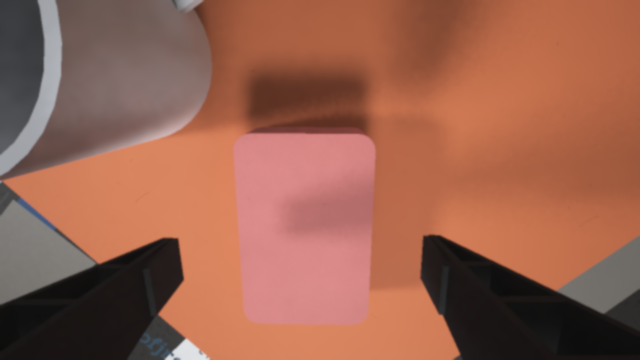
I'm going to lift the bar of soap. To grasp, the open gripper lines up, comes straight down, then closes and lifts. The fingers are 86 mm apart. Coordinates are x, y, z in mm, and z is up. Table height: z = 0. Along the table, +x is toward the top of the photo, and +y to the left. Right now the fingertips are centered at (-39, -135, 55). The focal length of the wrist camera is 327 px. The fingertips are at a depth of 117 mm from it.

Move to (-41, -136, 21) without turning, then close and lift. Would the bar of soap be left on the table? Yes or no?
No

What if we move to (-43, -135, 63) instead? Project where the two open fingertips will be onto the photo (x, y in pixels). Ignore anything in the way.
(172, 282) and (427, 280)

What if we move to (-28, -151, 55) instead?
(224, 232) and (470, 229)

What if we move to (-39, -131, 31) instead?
(195, 232) and (395, 229)

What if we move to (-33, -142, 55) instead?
(199, 243) and (442, 240)

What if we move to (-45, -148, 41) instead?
(229, 255) and (441, 253)

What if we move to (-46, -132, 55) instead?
(175, 275) and (410, 273)

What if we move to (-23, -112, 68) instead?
(85, 230) and (360, 227)

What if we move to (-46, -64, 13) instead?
(78, 229) and (250, 227)
